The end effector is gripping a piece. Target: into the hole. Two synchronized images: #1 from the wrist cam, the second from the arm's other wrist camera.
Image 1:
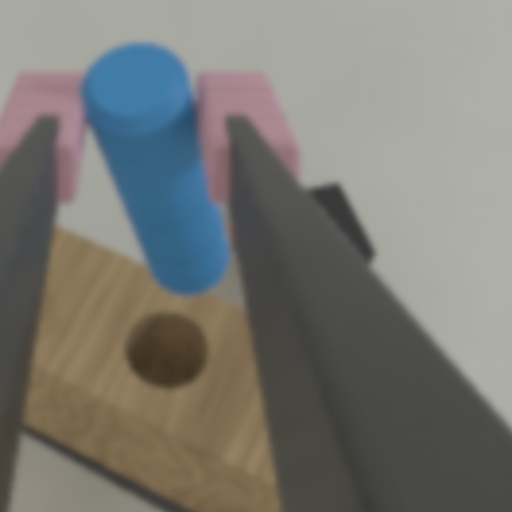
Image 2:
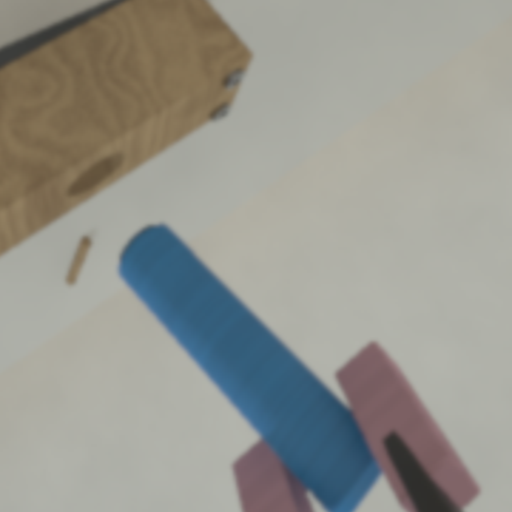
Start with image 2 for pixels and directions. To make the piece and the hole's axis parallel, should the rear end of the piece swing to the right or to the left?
left

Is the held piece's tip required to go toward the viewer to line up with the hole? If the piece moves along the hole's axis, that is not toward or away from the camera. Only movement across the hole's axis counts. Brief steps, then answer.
Image 2: leading end at (138, 245), hole at (96, 174)
Image 1: leading end at (189, 260), hole at (166, 349)
Let g be the gap along the axis, d the offset away from image 2's camera, and s the offset to the right in image 2
s ≈ -0.8 mm
In image 2 it looks 18.7 mm out along the axis: 0.97 g + 0.26 d = 18.7
In image 1 it looks 16.8 mm out along the axis: 0.48 g + 0.87 d + 0.1 s = 16.8
Solving: g = 16.5 mm, d = 10.3 mm
Answer: yes

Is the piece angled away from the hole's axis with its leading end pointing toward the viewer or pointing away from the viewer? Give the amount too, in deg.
13° away
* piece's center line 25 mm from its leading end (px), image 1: (171, 201)
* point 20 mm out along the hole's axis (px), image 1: (174, 294)
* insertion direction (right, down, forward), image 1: [-0.05, 0.71, 0.70]
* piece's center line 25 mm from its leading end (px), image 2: (216, 328)
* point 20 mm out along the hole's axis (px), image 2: (146, 249)
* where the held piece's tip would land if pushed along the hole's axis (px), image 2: (99, 185)
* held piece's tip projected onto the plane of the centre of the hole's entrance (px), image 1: (182, 306)

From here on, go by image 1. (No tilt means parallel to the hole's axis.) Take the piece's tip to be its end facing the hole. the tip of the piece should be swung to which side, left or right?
left

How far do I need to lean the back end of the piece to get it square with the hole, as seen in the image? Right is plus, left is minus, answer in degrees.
11°
